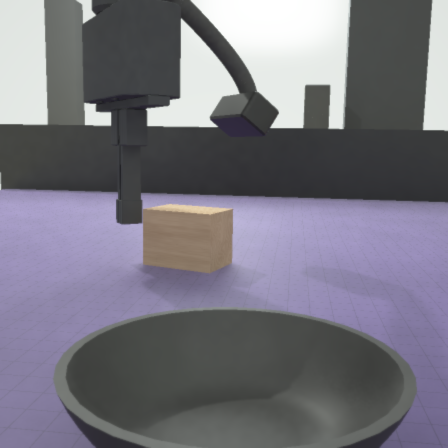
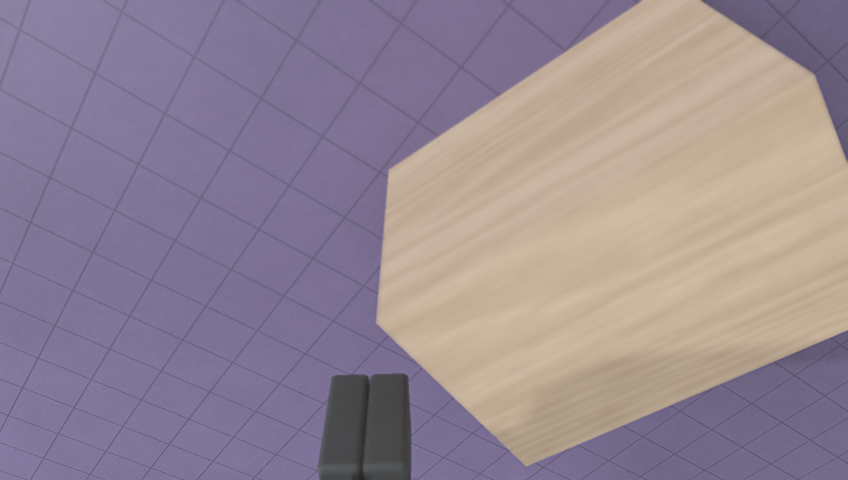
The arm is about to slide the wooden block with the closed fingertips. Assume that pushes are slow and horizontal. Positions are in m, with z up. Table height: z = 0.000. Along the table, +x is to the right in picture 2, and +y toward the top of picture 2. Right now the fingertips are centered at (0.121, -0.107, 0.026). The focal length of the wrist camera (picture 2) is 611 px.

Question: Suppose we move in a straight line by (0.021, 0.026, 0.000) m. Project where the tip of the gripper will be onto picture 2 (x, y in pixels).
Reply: (509, 284)

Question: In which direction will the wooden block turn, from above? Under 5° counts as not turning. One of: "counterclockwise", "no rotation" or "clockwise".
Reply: clockwise
